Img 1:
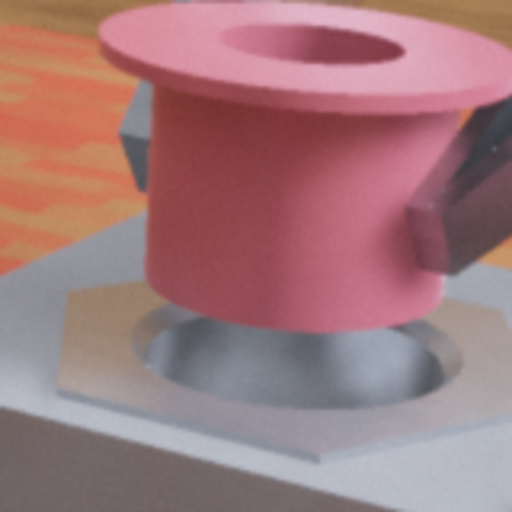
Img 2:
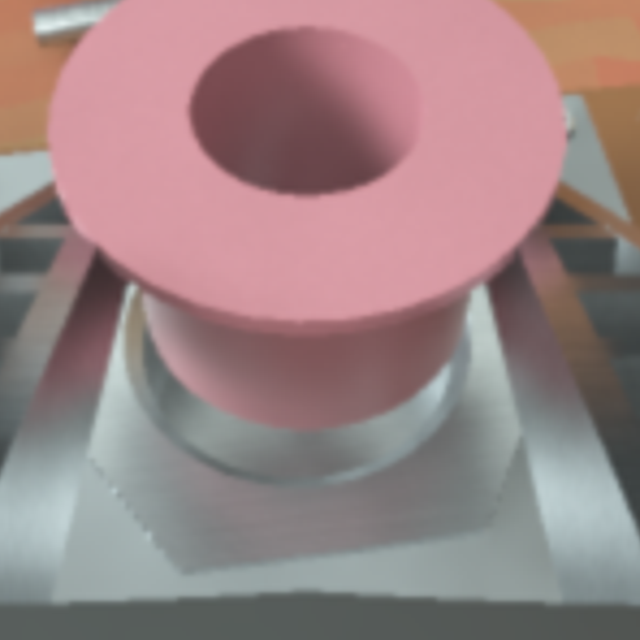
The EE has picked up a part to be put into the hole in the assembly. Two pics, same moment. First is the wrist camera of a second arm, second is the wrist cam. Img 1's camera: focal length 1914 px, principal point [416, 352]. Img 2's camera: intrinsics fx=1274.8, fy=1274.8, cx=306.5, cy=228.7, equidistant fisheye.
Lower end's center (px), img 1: [294, 279]
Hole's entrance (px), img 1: [297, 345]
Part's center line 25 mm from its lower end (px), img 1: [309, 69]
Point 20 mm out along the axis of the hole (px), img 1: [309, 182]
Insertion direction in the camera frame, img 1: [-0.09, 0.93, 0.35]
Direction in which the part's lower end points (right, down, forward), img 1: [-0.09, 0.93, 0.35]
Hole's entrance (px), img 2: [297, 330]
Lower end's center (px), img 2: [307, 288]
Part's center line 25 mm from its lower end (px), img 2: [307, 128]
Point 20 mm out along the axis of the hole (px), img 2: [296, 217]
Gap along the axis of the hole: 7.9 mm
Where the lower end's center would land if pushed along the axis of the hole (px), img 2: [307, 330]
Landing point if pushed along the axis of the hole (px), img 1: [289, 343]
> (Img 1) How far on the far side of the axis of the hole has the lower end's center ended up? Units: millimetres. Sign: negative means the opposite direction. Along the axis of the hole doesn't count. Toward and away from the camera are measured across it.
0.5
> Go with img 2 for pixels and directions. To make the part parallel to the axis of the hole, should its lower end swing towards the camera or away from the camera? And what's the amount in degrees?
0°
